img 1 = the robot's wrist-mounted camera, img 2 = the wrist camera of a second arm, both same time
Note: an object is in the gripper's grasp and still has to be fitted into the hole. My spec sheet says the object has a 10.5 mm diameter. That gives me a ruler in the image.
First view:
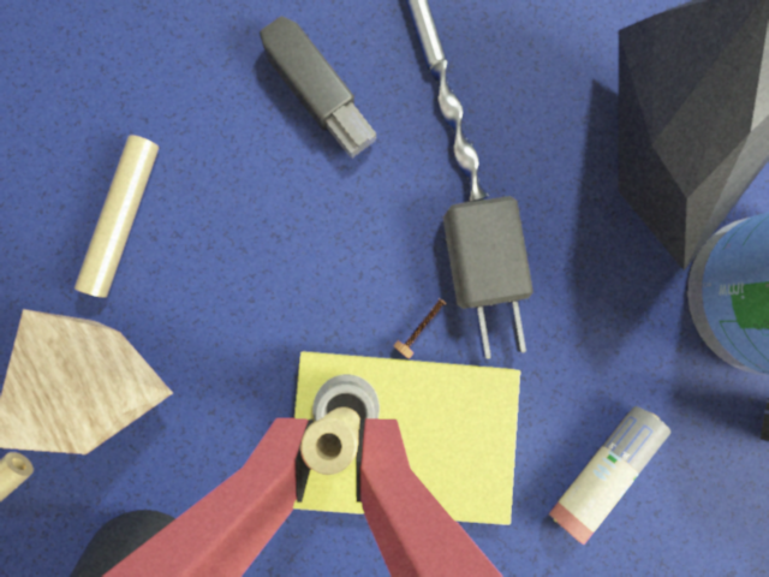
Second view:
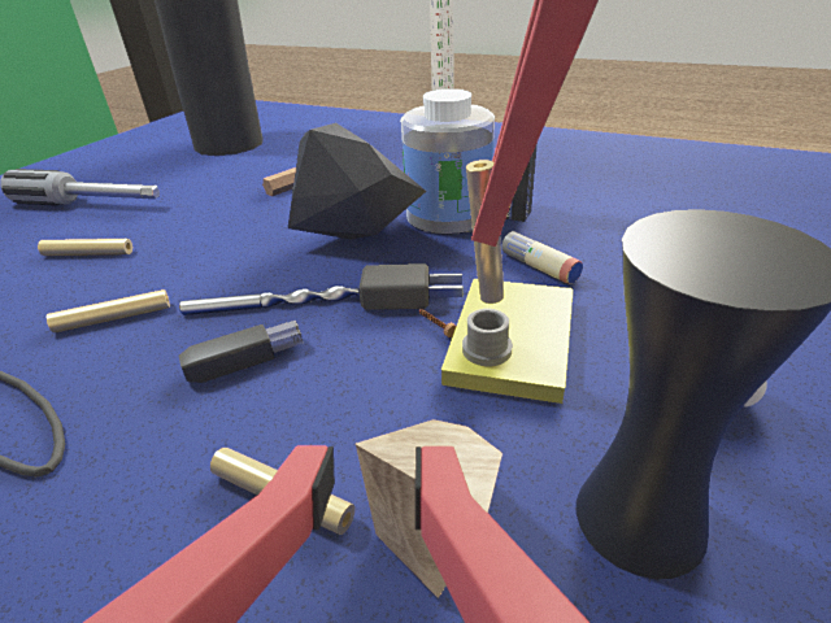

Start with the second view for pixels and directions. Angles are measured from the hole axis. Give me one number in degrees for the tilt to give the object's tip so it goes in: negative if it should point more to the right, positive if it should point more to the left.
+6°

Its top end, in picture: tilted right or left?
left

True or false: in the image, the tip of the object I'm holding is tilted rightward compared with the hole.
True

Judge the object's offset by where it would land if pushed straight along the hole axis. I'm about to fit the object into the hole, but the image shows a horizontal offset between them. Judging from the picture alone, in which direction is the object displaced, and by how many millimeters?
Right, 1.3 mm.

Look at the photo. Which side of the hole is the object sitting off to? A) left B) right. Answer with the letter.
B
